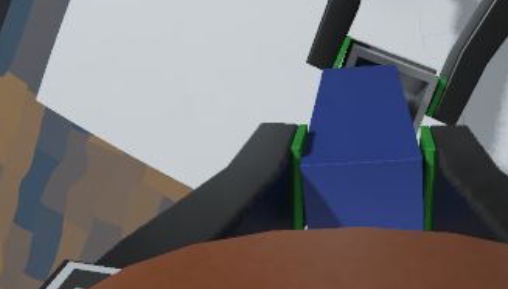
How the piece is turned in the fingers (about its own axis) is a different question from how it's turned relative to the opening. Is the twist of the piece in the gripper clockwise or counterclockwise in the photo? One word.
counterclockwise

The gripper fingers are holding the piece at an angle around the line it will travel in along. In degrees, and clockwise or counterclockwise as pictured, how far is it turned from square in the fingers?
4 degrees, counterclockwise

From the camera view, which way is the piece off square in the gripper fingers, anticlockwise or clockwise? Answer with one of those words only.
anticlockwise

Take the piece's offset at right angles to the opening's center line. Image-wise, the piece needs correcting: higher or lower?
Lower

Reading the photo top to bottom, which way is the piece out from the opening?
Toward the top

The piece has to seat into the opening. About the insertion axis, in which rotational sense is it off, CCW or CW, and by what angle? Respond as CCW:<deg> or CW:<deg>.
CCW:24

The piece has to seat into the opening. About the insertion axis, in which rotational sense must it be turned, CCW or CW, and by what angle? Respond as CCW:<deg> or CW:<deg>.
CW:24

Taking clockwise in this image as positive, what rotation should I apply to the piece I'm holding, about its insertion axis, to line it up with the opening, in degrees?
+24°

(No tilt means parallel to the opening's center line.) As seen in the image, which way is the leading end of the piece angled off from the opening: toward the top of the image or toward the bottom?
top

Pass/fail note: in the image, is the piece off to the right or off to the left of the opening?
Off to the left

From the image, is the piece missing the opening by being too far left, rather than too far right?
Yes
